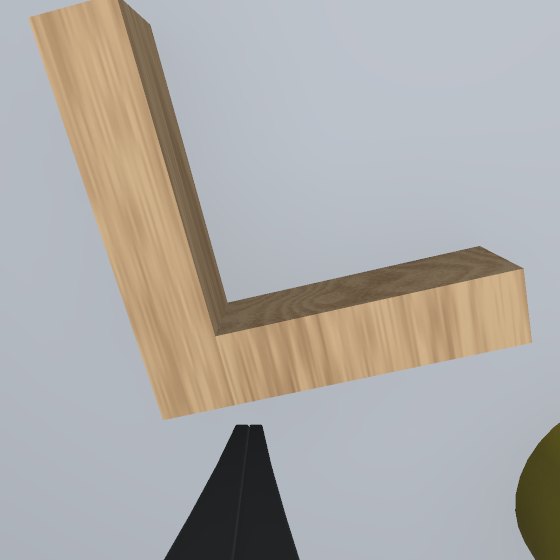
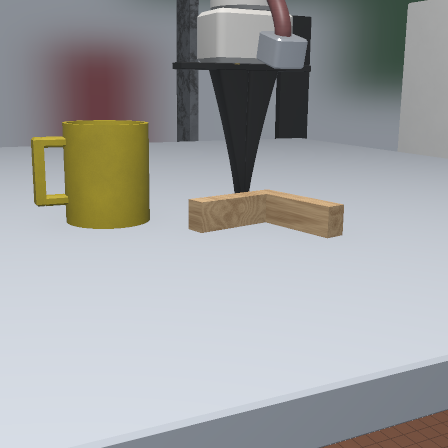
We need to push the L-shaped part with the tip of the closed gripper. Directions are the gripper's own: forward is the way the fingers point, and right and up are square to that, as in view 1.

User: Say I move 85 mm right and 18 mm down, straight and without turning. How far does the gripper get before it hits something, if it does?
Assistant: About 72 mm

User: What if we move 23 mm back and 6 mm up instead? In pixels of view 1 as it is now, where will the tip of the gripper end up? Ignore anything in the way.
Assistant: [242, 477]

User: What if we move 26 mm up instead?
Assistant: [248, 360]
